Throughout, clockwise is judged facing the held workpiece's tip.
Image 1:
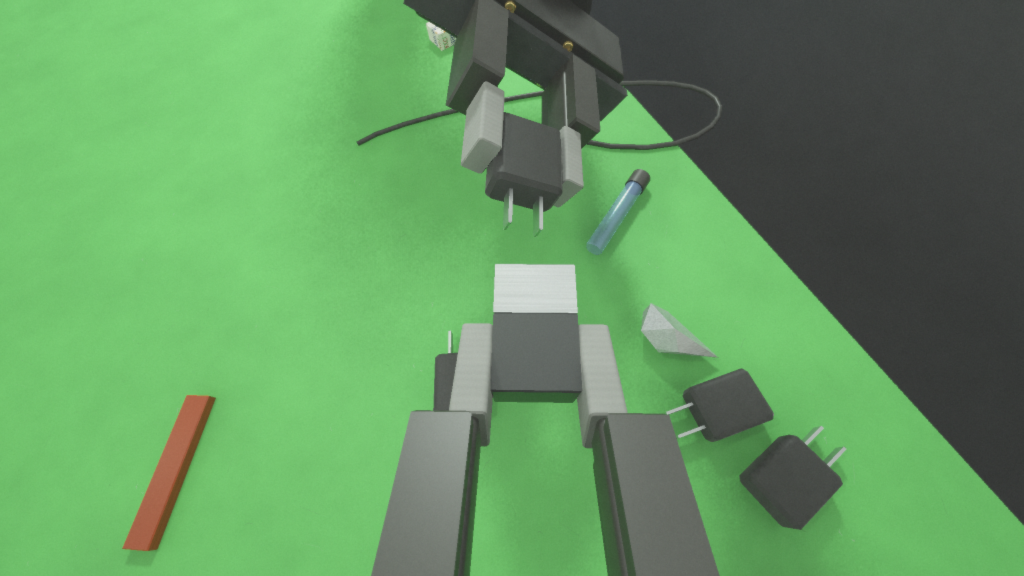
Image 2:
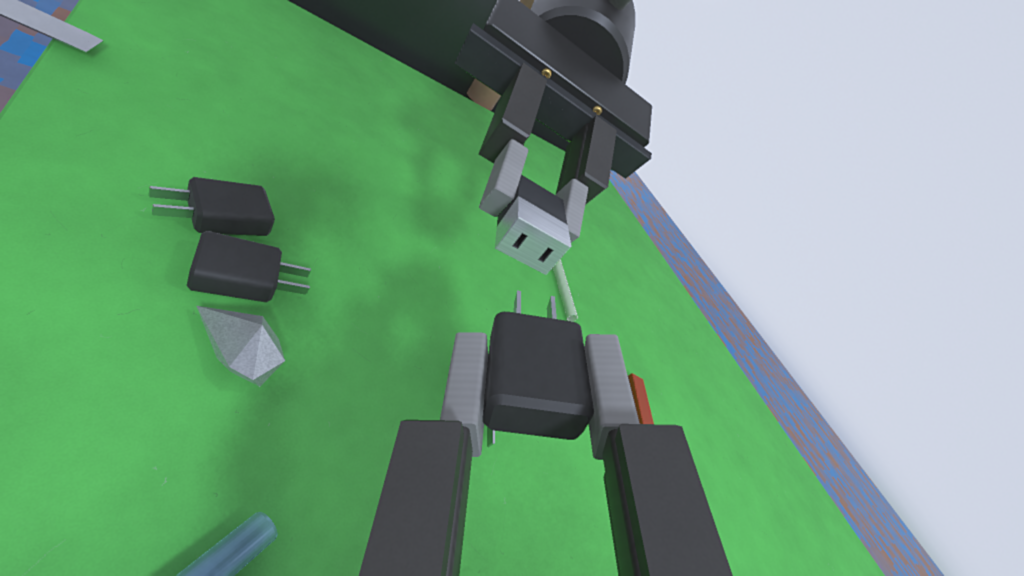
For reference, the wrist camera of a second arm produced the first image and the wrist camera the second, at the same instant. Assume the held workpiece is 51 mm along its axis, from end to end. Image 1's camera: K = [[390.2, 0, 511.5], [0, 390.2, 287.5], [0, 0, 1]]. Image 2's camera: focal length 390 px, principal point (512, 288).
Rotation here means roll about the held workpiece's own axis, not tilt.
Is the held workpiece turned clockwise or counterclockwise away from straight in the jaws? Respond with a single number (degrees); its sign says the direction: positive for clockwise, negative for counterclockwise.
-11
